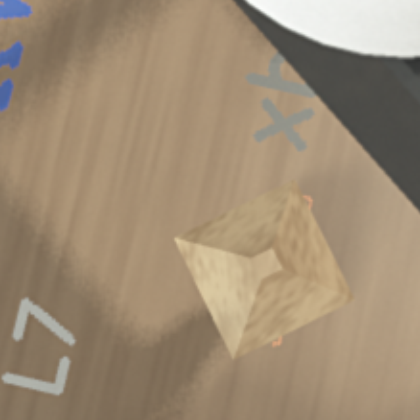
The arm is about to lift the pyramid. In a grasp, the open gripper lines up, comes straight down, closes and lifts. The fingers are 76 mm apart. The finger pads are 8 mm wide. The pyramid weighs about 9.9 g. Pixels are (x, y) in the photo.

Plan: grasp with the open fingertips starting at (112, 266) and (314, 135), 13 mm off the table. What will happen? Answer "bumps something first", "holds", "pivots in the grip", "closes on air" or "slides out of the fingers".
closes on air
